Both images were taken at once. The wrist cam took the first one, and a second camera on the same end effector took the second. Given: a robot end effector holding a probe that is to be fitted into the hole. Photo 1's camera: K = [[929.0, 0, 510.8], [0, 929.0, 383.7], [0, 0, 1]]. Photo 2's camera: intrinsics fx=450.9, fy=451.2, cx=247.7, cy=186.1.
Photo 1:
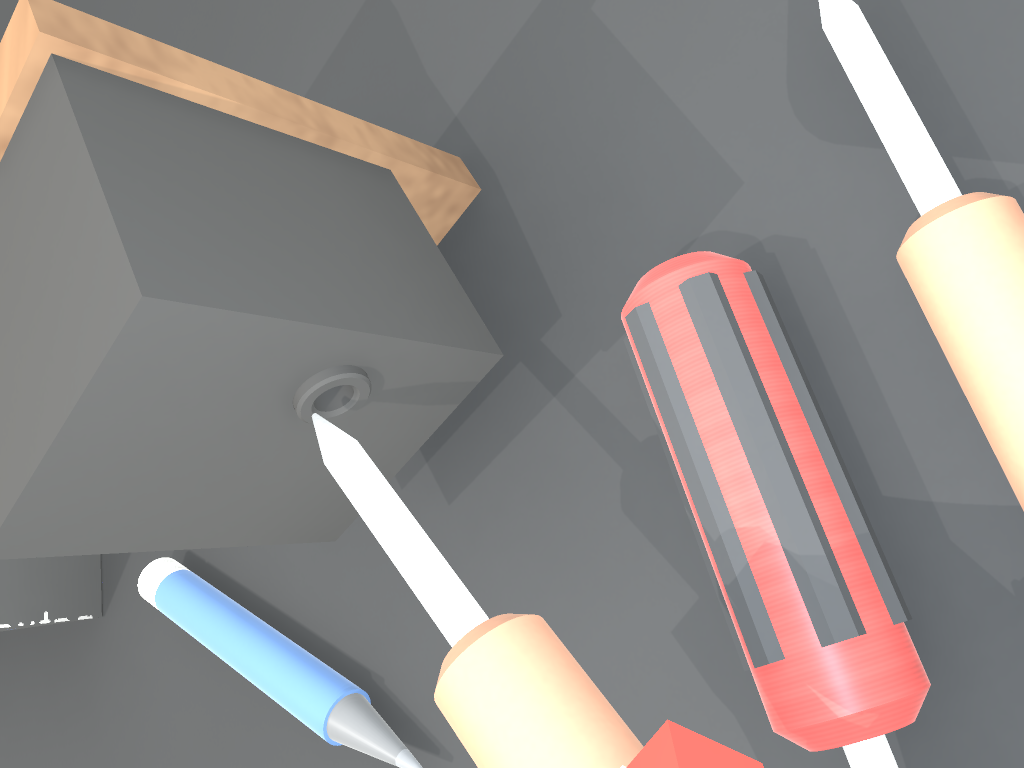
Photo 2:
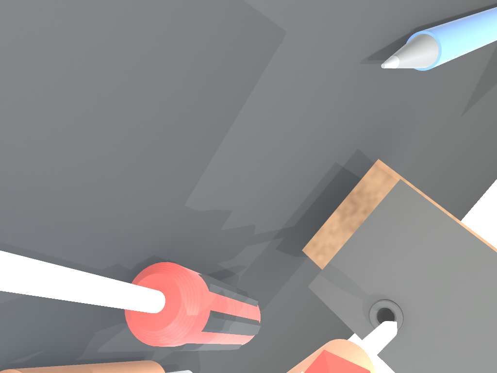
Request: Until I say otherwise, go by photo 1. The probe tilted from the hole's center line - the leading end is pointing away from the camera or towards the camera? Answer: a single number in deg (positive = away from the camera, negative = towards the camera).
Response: 7.0
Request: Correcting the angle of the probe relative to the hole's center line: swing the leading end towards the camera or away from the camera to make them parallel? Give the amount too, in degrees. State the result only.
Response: towards, 7.0°
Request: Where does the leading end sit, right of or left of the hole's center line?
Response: left
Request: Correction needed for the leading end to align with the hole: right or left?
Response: right
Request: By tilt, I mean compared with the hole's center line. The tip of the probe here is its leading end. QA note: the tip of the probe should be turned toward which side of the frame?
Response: Right
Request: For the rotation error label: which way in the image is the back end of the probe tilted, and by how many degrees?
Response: Right, 8.5°
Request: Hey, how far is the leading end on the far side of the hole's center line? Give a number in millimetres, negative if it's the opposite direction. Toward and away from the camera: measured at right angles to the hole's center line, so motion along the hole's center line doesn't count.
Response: -1.5
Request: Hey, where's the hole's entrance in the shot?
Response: [335, 401]
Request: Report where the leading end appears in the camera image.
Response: [314, 415]
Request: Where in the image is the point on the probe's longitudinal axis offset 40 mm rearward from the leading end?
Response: [499, 672]
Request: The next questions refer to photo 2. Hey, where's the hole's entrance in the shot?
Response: [385, 316]
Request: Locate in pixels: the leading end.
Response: [395, 322]
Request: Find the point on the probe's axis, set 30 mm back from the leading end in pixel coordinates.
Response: [359, 356]
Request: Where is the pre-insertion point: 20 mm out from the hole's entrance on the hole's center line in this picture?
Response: [371, 327]
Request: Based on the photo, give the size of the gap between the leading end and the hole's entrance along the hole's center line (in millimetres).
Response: 1.5 mm
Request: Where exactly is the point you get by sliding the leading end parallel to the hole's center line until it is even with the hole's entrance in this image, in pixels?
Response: [396, 322]
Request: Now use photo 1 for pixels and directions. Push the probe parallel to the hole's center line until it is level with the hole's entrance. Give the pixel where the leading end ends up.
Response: [310, 406]
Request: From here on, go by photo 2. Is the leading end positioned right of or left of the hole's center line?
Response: right
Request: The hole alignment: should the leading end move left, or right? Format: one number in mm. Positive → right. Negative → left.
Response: -3.2
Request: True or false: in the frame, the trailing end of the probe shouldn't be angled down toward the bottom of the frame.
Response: True
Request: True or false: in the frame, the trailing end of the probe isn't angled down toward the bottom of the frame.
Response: False
